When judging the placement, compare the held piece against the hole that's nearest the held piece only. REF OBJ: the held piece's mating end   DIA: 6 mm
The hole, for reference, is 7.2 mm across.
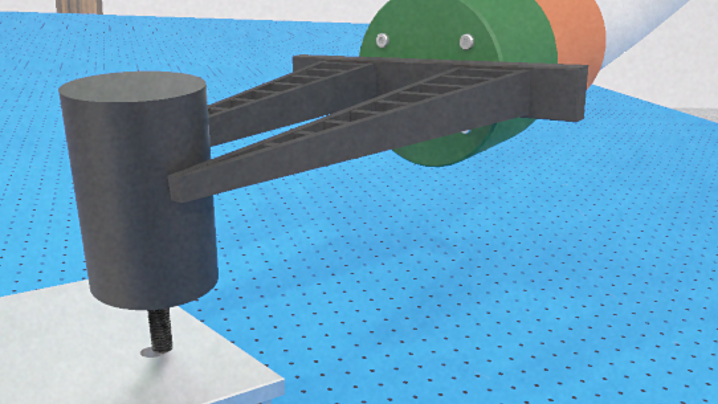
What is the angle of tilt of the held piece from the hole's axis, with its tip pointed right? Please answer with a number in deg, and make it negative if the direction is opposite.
1
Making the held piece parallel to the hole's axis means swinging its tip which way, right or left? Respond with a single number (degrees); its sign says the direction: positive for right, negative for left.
-1
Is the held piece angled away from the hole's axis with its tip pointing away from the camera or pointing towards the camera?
Away
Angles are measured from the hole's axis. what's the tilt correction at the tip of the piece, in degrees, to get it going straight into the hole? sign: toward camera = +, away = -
+7°
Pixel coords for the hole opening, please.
(152, 351)
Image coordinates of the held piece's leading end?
(162, 348)
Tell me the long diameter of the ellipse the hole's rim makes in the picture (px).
27
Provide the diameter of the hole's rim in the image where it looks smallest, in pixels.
11
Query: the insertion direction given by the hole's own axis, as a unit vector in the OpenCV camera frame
[0.01, 0.93, 0.36]
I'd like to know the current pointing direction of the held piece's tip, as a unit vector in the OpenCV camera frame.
[0.00, 0.88, 0.47]
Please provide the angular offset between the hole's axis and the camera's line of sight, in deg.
65
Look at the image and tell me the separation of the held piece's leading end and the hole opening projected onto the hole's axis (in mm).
1.1
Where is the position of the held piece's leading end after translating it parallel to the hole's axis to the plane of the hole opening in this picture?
(162, 351)
